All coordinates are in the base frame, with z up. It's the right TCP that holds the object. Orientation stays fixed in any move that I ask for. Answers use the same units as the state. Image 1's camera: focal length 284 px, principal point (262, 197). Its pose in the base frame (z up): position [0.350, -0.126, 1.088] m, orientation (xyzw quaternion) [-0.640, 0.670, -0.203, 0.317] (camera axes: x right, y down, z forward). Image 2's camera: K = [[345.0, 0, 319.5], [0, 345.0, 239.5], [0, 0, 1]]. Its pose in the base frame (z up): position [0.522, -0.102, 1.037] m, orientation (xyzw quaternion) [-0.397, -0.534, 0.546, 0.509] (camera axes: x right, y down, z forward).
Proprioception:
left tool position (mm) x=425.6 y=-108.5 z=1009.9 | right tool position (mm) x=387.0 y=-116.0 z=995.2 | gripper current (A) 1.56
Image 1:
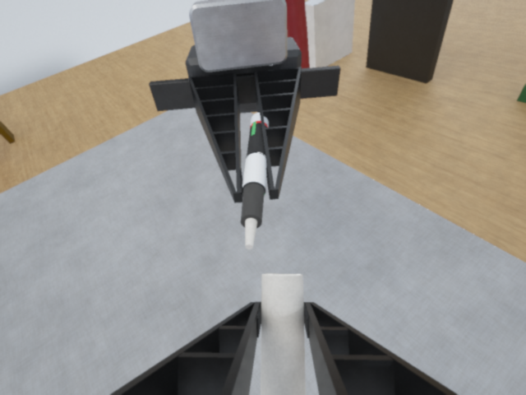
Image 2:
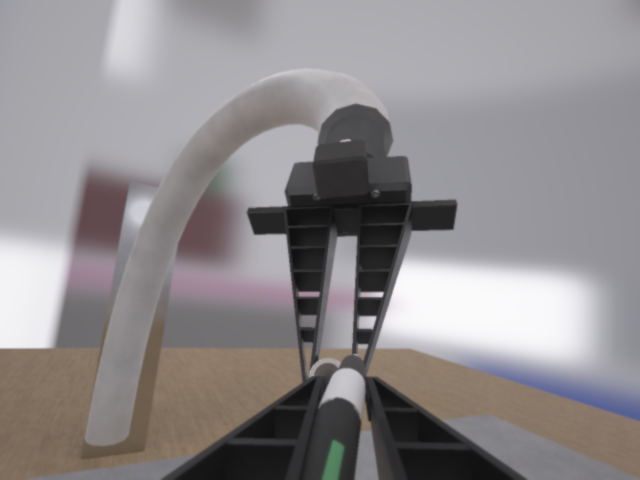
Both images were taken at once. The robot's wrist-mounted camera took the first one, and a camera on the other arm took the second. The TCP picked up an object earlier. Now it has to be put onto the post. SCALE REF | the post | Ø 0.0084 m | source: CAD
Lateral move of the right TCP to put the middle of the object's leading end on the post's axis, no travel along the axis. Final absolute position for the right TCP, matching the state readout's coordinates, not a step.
x=387.7 y=-106.5 z=1004.7

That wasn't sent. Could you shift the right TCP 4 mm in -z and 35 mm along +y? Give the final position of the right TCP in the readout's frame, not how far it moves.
x=387.0 y=-81.0 z=991.2
